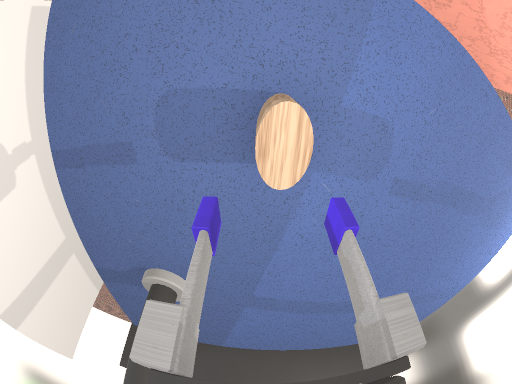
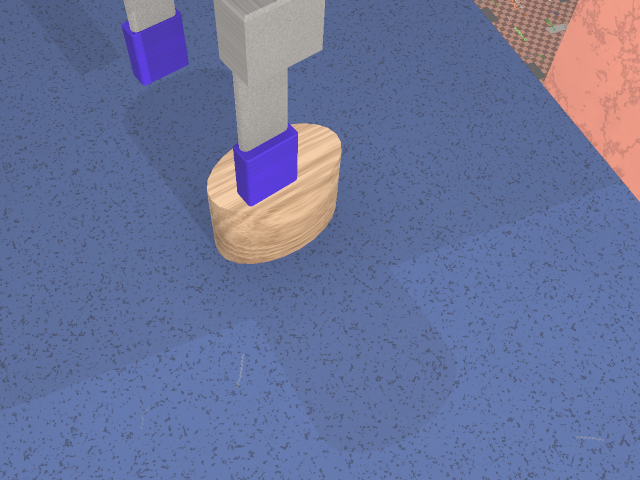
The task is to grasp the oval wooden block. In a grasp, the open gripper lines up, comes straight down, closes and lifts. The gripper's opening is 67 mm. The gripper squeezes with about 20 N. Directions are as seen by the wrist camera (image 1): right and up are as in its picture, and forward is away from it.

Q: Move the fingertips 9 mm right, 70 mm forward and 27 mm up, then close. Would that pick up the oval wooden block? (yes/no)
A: no

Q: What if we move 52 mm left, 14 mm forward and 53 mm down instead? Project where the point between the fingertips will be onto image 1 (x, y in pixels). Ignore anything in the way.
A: (201, 280)

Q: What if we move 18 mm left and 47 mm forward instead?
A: (248, 206)

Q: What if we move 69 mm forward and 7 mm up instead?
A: (267, 197)

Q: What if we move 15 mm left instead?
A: (249, 211)
